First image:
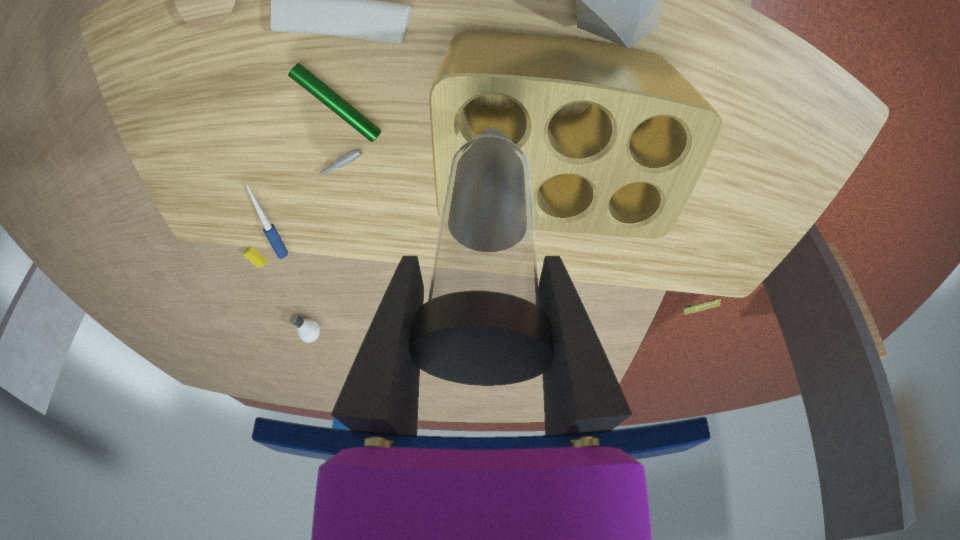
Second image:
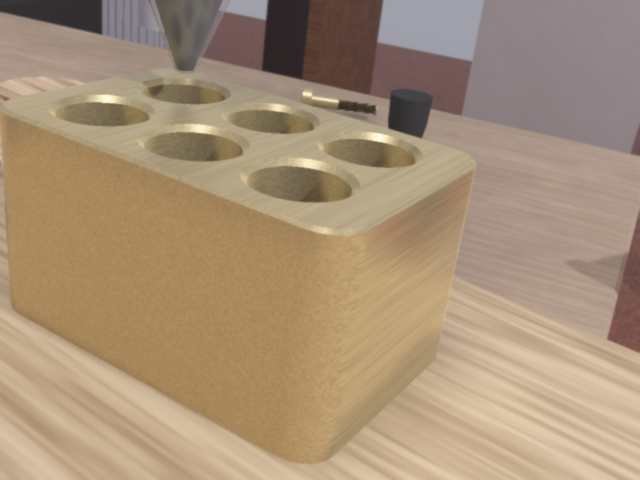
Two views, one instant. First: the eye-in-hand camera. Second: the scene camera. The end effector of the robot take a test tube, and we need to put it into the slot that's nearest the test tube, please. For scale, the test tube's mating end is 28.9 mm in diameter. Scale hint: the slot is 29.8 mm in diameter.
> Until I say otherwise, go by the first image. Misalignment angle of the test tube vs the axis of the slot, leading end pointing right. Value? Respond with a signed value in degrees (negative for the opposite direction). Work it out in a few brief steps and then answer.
Leading end at (491, 134)
50 mm back along its center line: (488, 215)
If it were straight, that would be at (488, 214)
The difference has a component of 0.0 px left
At about 3.14 px/mm, that's 0.0 / 3.14 = 0.0 mm
Its back end leans asin(0.0 / 50) = 0° that way
Final answer: 0

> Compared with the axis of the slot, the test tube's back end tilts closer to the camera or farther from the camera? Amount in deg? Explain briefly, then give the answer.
Leading end at (491, 134)
50 mm back along its center line: (488, 215)
If it were straight, that would be at (488, 214)
The difference has a component of 0.5 px farther from the camera
At about 2.28 px/mm, that's 0.5 / 2.28 = 0.2 mm
Its back end leans asin(0.2 / 50) = 0° that way
Final answer: 0°
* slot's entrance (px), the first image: (492, 126)
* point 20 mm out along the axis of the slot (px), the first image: (491, 151)
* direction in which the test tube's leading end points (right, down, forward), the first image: [0.05, -0.79, 0.61]
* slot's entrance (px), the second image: (184, 90)
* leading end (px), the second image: (185, 71)
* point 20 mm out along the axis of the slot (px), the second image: (186, 35)
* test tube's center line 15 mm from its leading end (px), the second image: (186, 29)
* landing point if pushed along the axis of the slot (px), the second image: (184, 90)
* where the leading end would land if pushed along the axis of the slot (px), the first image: (492, 126)
